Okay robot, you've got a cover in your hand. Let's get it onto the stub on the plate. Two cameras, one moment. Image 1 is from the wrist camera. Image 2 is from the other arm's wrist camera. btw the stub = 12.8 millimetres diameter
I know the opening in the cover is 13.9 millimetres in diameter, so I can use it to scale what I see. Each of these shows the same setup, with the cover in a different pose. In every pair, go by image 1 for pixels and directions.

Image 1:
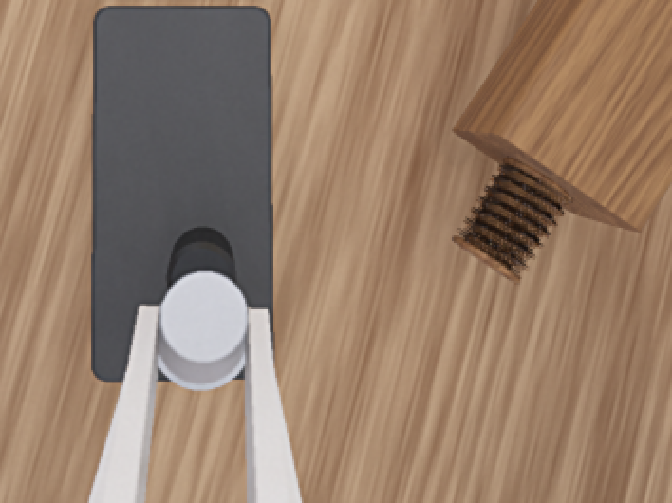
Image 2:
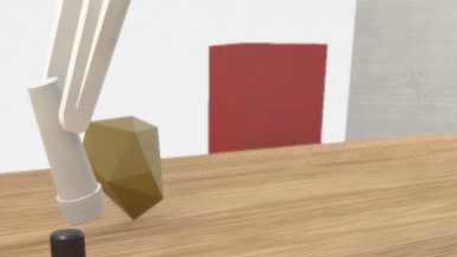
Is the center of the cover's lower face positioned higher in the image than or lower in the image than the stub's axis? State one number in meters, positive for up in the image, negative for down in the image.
-0.0095

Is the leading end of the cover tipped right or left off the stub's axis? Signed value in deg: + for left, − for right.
1
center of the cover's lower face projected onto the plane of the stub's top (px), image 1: (201, 331)

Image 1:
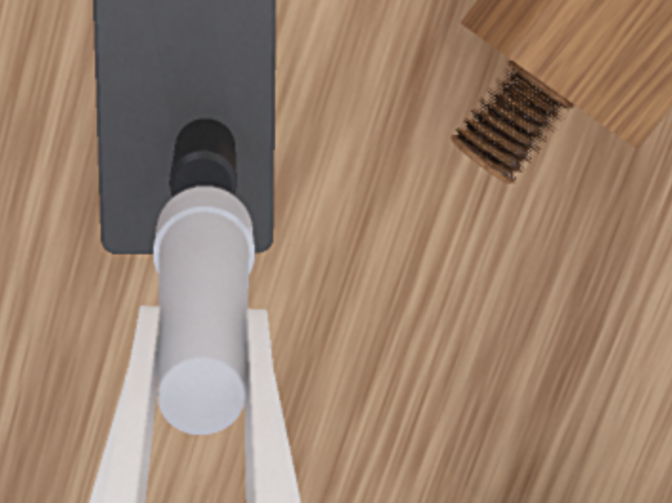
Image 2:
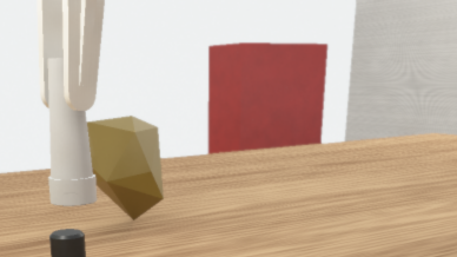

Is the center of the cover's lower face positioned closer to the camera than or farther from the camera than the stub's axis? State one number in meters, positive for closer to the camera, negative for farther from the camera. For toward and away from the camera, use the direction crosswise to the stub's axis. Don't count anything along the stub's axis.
-0.0045

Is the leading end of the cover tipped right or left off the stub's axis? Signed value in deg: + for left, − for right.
1
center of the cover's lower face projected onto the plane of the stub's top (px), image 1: (205, 207)

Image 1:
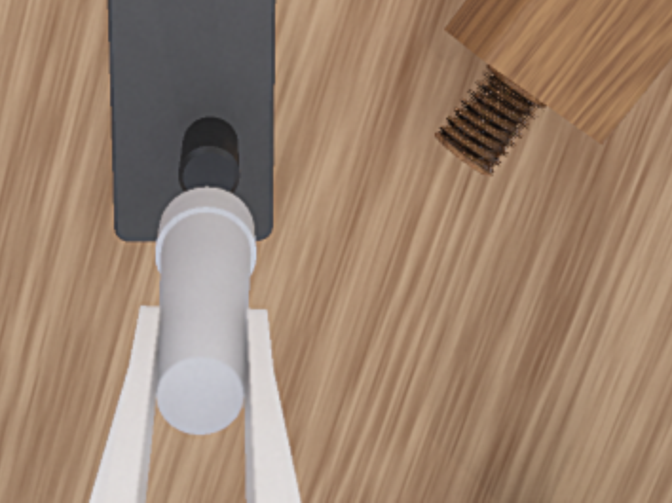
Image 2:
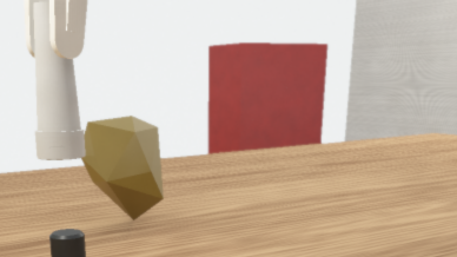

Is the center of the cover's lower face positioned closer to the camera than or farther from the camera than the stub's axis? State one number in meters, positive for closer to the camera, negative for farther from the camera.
0.0000

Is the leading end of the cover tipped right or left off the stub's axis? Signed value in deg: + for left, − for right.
0
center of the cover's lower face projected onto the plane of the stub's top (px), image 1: (209, 177)

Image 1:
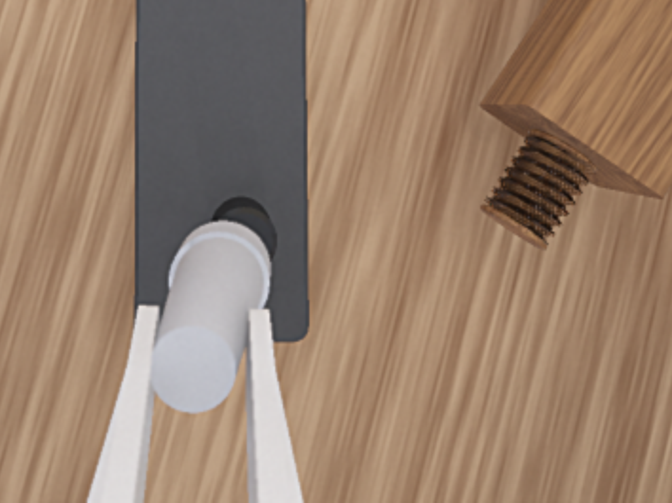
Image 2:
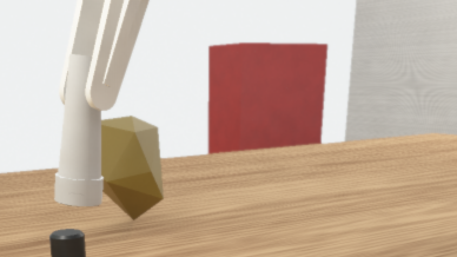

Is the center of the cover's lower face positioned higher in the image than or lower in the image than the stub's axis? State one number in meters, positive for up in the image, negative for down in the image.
-0.0029

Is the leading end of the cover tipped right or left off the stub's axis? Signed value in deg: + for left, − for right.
-5
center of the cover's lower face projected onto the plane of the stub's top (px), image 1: (222, 257)

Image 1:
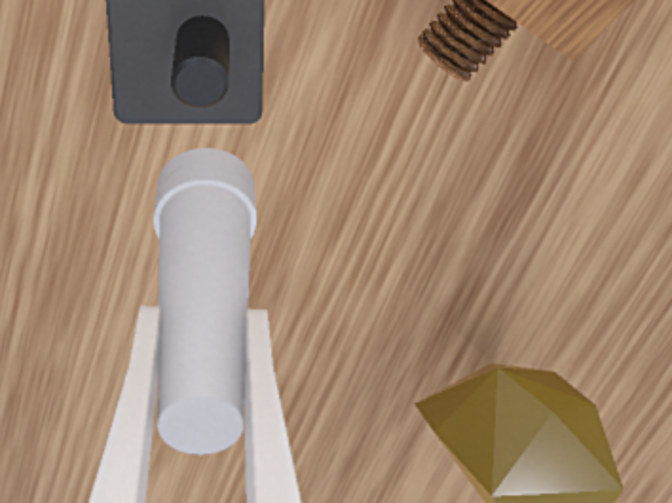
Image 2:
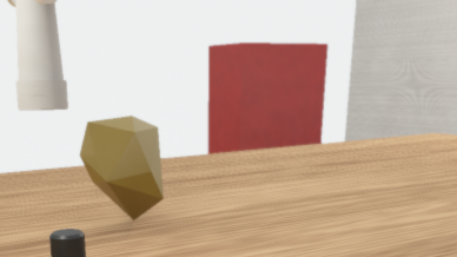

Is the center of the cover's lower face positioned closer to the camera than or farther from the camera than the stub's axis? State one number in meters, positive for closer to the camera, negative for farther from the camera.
0.0043

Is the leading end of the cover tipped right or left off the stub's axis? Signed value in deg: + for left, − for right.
1
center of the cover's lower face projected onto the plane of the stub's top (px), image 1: (211, 68)
